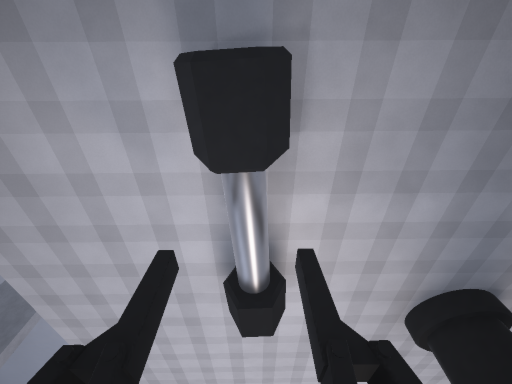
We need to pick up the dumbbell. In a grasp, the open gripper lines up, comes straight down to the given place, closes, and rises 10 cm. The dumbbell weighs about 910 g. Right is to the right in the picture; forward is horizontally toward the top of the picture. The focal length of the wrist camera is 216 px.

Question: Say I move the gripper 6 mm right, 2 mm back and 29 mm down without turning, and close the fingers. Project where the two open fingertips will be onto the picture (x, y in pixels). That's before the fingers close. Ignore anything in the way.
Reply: [199, 225] and [297, 224]

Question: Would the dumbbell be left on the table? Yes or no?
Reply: No
